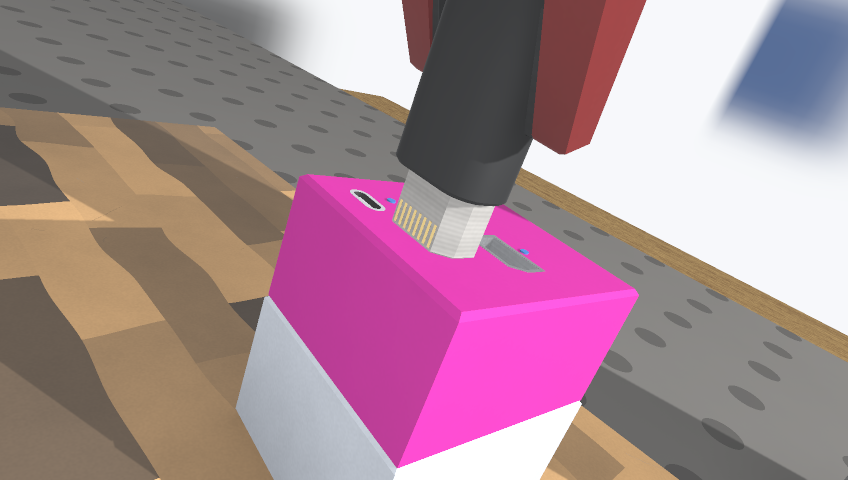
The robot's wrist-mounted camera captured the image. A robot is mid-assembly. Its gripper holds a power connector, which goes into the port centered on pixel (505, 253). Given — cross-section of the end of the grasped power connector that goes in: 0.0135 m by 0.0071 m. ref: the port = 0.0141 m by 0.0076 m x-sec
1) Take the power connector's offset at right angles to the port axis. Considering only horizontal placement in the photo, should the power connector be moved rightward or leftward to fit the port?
It should be moved rightward.
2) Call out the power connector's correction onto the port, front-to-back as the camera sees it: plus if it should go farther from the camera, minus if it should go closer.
+35.9 mm
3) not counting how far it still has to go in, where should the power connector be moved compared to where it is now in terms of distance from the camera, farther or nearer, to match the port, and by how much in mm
farther, 35.9 mm
